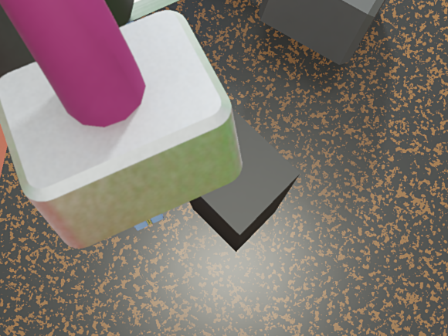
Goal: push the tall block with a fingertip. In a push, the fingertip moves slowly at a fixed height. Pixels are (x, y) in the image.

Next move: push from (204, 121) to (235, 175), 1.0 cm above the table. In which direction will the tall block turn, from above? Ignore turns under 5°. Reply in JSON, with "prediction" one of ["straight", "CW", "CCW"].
{"prediction": "CW"}
